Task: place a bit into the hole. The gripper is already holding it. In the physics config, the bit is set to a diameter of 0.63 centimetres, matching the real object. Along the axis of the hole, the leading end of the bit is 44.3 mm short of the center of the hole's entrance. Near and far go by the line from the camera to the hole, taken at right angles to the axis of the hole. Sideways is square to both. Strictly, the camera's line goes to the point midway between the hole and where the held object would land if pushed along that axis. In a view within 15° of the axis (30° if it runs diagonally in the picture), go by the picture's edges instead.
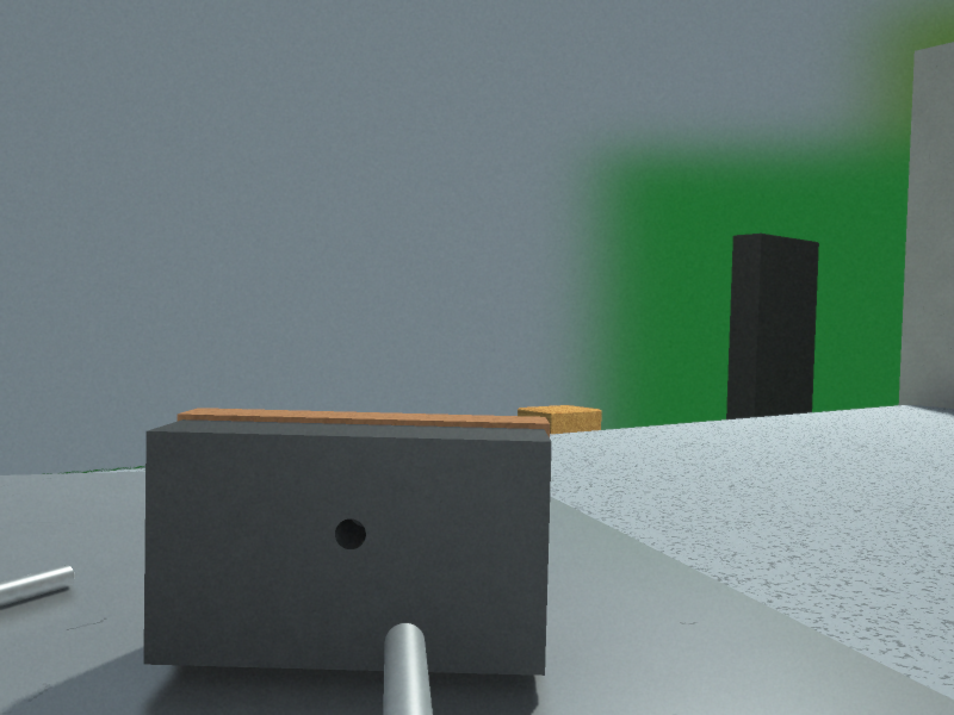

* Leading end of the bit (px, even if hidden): x=404, y=641
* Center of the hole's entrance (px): x=350, y=534
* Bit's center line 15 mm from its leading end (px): x=406, y=680
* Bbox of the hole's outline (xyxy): [335, 518, 365, 549]
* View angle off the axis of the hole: 16°
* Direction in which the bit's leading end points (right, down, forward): [-0.10, -0.04, 0.99]
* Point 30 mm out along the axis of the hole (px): x=323, y=576
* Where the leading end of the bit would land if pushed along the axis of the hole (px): x=423, y=563
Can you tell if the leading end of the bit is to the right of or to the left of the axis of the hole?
Right
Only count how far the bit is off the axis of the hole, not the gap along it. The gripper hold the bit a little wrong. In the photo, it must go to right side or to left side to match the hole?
Left side
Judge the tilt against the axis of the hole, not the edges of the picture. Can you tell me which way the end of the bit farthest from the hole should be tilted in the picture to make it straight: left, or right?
Left
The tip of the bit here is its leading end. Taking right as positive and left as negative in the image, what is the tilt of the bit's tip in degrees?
-6°
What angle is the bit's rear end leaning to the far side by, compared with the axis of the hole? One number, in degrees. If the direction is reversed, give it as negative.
-2
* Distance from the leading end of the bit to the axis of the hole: 16.7 mm
